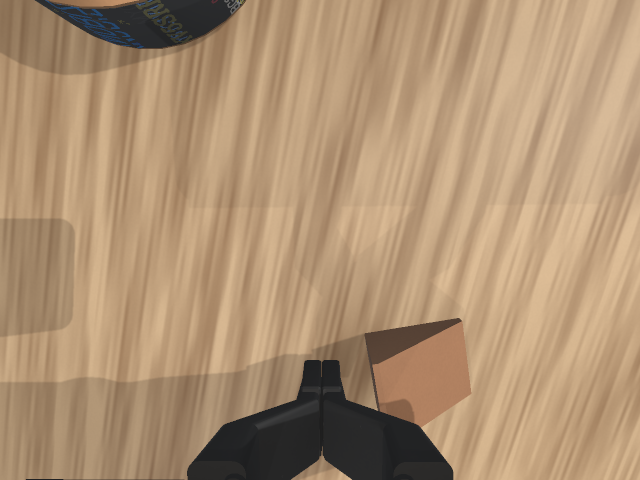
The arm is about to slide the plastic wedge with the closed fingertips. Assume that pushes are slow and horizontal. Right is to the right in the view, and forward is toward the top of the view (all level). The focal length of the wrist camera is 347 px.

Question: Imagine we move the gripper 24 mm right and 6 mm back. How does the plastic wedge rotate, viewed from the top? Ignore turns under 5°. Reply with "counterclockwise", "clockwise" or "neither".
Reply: counterclockwise

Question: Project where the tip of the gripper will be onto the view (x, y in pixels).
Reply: (389, 406)

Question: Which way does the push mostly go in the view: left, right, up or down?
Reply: right

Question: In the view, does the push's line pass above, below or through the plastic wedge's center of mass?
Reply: Below it

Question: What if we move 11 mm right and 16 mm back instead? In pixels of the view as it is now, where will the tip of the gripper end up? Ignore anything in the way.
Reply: (353, 431)
